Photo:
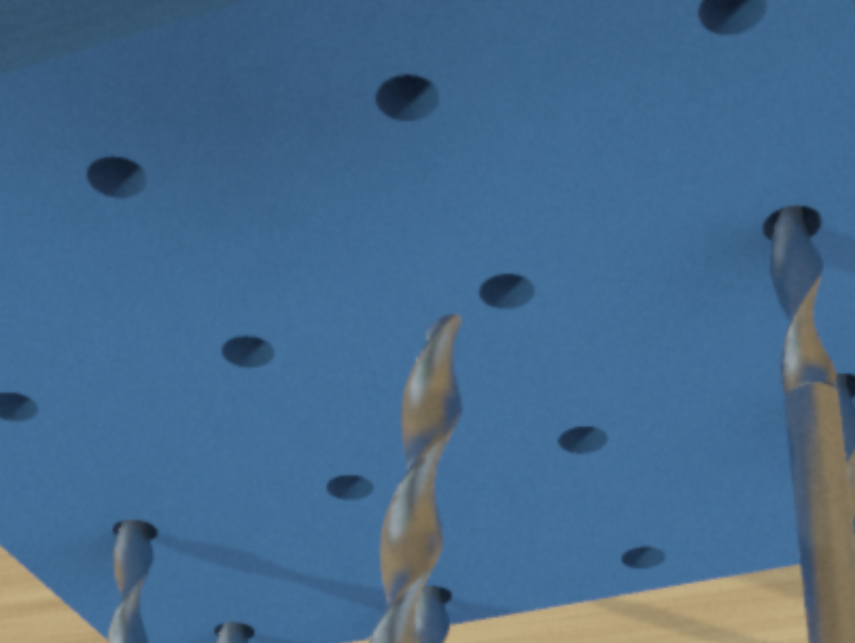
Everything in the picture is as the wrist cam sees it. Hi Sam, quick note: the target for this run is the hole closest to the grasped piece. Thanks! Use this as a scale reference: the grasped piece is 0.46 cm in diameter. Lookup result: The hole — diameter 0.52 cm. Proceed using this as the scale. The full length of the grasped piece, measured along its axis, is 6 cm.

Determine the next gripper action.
Tilt the grasped piece's back end 8 deg to the right, pivoting on its leading end. Shift the grasped piece 2.7 mm to the left. Then slide it straight in.
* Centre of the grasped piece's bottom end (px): (443, 329)
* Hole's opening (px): (407, 98)
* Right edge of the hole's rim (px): (439, 97)
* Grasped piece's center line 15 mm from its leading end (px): (418, 497)
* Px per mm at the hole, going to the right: 12.3
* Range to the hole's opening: 16.0 cm
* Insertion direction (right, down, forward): [0.00, -0.91, 0.41]
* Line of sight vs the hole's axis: 47 deg
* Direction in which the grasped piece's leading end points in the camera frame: [0.13, -0.91, 0.40]

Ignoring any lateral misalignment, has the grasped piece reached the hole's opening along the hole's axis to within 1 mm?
No
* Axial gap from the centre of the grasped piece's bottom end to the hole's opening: 23.0 mm
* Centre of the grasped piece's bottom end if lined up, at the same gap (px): (408, 330)
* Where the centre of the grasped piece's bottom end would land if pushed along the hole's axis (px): (440, 97)
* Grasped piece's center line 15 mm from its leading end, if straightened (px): (445, 498)
